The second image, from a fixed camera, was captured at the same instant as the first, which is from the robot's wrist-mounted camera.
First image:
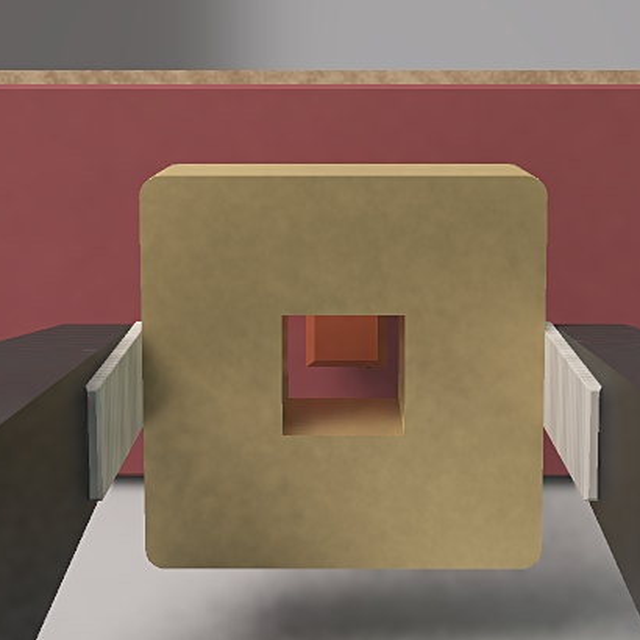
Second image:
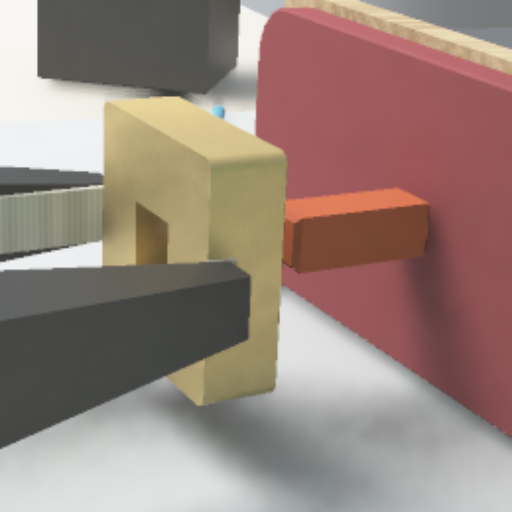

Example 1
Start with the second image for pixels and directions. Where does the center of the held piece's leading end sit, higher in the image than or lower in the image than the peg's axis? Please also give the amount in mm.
Higher, 1 mm
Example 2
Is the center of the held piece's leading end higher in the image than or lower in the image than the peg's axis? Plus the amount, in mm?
Higher, 1 mm
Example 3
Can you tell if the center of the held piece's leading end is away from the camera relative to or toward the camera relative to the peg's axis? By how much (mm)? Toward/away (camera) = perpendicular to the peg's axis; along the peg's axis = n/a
0 mm
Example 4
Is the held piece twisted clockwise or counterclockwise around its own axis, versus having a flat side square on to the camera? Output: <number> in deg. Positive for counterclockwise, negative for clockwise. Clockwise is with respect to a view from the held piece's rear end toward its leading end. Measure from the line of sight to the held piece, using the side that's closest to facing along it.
-21.0
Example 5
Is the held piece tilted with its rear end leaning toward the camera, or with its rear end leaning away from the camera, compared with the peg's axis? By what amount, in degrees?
0.0 degrees
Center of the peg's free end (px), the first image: (346, 329)
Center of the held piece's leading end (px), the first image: (343, 343)
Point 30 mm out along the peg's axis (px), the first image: (346, 395)
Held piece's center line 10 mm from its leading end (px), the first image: (343, 365)
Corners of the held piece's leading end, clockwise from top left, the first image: (160, 163), (526, 163), (521, 518), (165, 518)
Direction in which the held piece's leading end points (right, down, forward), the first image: [0.00, -0.10, 1.00]
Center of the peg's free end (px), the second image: (281, 238)
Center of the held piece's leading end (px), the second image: (223, 239)
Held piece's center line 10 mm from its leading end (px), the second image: (172, 245)
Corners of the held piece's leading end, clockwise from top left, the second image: (174, 93), (289, 152), (276, 396), (168, 310)
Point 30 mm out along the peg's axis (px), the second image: (130, 256)
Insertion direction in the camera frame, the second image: [0.87, -0.13, 0.47]
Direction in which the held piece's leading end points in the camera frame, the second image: [0.87, -0.14, 0.47]
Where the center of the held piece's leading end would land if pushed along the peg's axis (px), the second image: (280, 232)
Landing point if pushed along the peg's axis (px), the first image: (343, 321)
